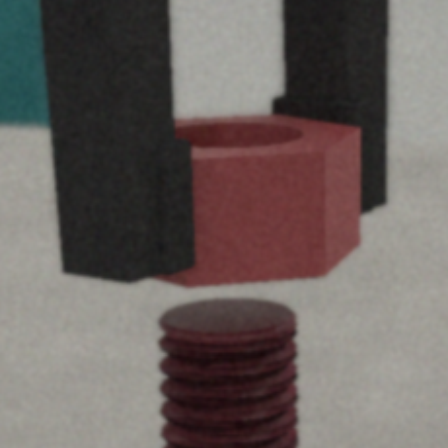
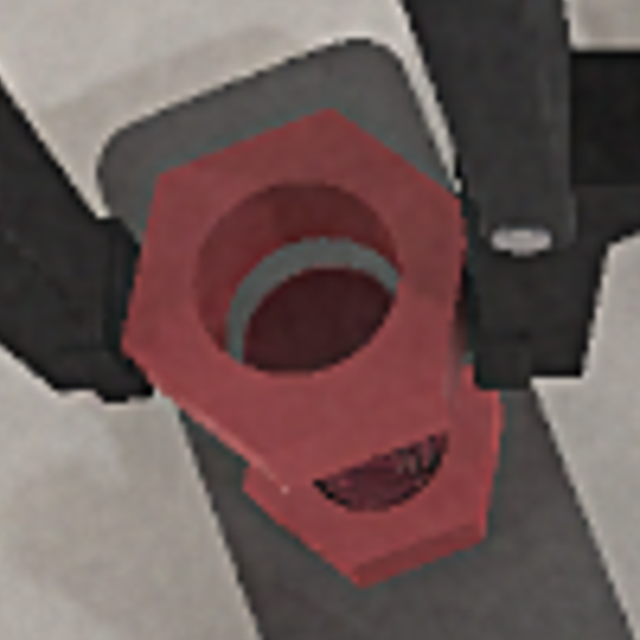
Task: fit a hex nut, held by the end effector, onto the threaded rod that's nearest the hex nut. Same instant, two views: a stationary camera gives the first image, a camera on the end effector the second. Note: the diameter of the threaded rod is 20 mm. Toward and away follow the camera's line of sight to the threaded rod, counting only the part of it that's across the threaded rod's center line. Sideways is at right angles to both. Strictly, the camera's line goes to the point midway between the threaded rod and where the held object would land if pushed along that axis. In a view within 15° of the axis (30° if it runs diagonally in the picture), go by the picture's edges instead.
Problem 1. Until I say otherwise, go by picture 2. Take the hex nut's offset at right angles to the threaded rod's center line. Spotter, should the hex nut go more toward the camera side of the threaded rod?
No
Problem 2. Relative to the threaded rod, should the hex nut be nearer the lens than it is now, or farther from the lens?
Farther
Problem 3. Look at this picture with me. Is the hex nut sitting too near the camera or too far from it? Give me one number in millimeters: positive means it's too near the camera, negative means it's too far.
+0.7 mm
